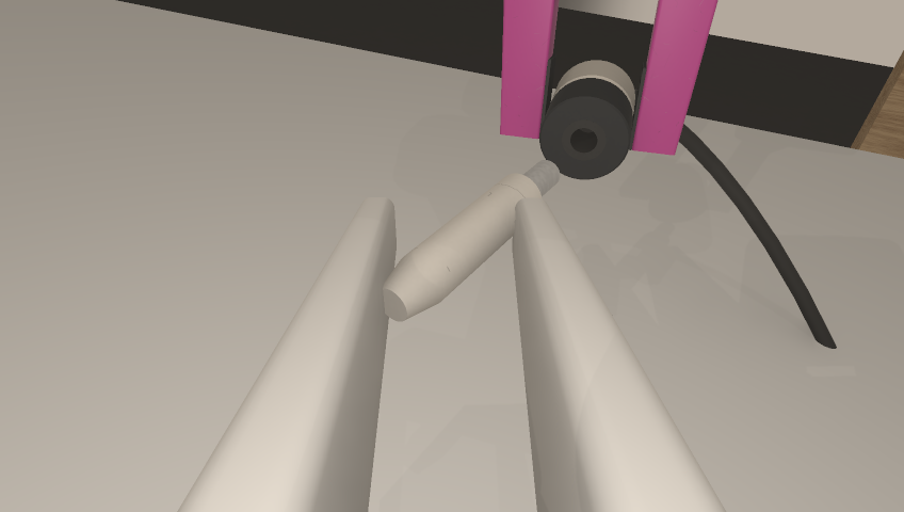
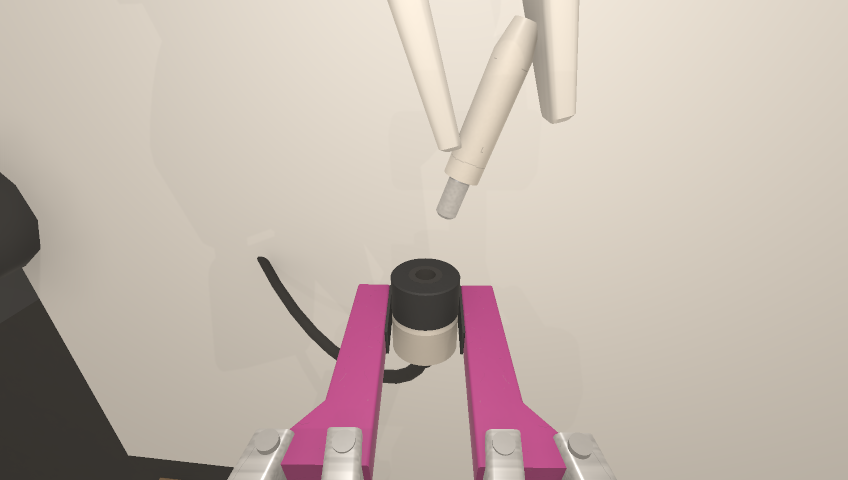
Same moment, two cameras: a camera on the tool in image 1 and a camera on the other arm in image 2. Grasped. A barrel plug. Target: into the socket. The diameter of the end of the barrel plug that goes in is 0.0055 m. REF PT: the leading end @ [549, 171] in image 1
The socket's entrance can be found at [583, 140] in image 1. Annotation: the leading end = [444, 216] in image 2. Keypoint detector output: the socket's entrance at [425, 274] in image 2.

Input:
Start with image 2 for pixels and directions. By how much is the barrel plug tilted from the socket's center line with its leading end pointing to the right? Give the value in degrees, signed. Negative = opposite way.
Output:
-20.0

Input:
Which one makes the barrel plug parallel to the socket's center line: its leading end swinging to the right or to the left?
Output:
right

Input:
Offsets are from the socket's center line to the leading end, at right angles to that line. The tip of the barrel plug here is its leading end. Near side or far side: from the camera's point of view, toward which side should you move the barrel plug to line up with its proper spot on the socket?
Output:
Far side

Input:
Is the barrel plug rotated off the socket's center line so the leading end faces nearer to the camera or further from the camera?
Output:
nearer

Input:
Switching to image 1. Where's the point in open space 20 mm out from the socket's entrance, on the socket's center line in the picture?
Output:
[572, 183]

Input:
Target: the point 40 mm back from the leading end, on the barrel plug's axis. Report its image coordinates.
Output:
[423, 278]

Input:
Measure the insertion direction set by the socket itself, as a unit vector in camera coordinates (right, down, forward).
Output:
[0.28, -0.57, 0.78]

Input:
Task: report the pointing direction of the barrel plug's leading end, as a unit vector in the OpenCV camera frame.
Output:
[0.59, -0.50, 0.63]

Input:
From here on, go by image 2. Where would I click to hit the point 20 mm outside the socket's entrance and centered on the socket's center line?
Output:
[426, 209]

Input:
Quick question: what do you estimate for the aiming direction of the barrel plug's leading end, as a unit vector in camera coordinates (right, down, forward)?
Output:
[-0.35, 0.85, 0.39]

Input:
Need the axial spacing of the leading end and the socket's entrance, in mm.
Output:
18.7 mm

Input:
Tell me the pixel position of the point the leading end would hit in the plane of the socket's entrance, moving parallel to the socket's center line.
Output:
[442, 277]

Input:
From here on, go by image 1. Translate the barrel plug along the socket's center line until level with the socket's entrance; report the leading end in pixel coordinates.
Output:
[562, 132]

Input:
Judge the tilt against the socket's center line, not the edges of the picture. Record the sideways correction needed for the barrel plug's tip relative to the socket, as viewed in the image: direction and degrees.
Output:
Left, 19.5°

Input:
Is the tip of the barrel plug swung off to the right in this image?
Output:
Yes.
